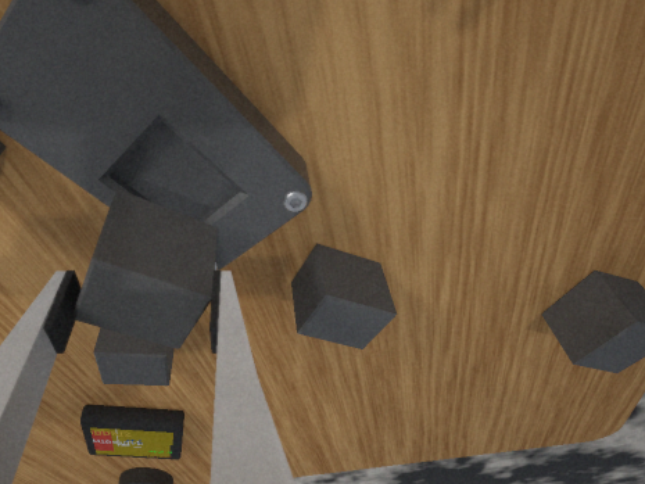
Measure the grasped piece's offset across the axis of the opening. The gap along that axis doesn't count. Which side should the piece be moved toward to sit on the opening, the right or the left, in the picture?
right

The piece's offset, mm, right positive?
-2.3 mm

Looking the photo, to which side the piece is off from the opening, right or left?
Left

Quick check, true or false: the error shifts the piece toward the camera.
False

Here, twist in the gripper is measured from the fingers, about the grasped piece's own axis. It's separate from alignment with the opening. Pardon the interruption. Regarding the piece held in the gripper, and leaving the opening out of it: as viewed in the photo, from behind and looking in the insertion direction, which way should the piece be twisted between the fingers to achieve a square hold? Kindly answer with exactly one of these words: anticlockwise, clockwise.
anticlockwise

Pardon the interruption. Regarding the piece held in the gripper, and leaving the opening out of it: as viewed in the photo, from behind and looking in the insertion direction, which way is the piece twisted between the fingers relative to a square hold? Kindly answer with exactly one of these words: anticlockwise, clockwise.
clockwise

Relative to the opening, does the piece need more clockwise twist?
Yes.

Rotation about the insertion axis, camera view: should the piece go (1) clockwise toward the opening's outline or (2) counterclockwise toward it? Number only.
1
